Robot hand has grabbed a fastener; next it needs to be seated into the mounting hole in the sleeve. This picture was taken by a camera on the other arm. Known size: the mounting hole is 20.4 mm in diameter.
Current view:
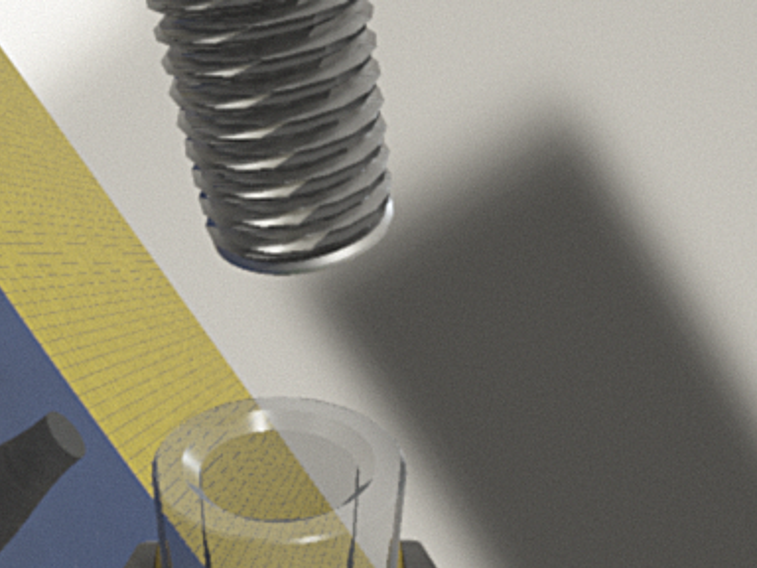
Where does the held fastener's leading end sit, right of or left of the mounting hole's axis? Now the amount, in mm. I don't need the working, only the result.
right, 2.2 mm

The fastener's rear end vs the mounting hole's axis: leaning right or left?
left

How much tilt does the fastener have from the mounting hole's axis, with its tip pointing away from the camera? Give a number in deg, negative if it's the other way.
14

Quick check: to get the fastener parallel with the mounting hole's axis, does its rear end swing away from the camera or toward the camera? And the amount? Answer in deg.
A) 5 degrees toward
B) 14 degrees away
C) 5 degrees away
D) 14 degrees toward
B

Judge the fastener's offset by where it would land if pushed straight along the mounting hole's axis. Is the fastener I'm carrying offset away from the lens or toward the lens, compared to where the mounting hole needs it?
It's offset toward the lens.

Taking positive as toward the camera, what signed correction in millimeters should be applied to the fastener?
-1.7 mm

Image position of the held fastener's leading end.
(302, 224)

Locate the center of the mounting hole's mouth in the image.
(279, 459)

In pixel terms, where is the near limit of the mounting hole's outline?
(278, 509)

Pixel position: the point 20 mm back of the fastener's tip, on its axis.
(270, 53)

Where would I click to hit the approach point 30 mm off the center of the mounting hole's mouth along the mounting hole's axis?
(281, 232)

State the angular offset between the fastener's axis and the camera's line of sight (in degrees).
57 degrees

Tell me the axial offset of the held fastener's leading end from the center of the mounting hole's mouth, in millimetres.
31.5 mm

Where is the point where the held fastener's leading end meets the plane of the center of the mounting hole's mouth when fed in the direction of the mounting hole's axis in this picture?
(296, 467)

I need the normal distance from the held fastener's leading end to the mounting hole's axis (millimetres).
2.8 mm
